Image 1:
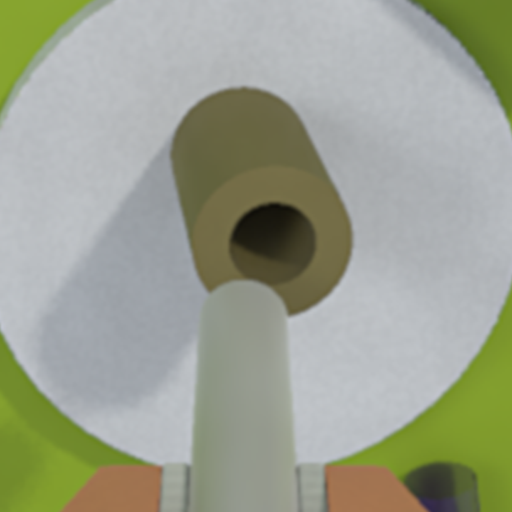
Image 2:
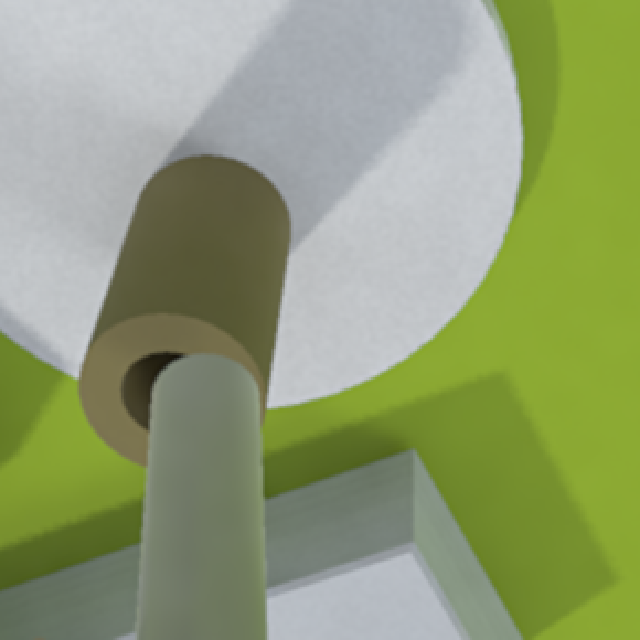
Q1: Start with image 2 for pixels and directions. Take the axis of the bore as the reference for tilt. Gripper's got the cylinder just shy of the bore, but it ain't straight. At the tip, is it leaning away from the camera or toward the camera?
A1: Away

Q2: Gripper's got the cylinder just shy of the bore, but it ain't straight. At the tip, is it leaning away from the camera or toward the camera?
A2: Away

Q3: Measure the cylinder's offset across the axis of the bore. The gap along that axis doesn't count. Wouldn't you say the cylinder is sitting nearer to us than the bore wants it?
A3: Yes

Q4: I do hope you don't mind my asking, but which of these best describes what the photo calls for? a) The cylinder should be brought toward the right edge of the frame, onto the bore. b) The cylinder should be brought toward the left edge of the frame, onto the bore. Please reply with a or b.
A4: b

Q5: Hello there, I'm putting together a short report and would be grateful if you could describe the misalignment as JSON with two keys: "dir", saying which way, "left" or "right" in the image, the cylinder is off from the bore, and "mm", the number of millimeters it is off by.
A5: {"dir": "right", "mm": 2.7}

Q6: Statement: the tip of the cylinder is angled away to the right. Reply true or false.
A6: false

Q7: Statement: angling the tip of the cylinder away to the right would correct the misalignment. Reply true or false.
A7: true

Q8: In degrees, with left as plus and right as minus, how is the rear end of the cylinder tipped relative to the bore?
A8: -6°
